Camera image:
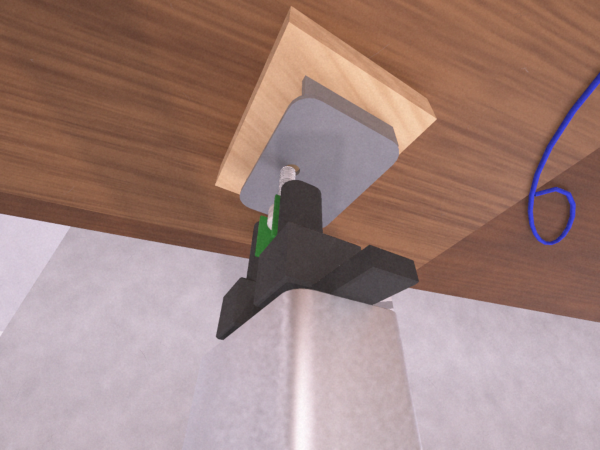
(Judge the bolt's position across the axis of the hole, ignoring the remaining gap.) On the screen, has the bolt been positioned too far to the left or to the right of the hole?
It has been positioned too far to the left.
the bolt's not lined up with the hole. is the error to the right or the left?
to the left
